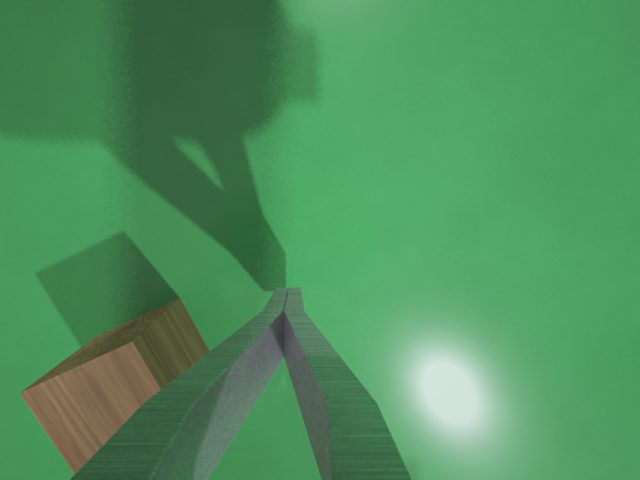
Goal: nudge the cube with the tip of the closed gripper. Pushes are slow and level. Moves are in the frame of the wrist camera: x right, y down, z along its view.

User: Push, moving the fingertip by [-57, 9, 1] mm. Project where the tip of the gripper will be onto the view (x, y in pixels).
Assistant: [144, 331]

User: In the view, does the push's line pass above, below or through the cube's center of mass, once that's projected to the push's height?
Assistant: Above it

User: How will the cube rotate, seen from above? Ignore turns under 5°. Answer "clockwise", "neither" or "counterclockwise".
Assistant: counterclockwise

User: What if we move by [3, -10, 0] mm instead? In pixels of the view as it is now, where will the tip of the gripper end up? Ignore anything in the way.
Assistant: [295, 282]
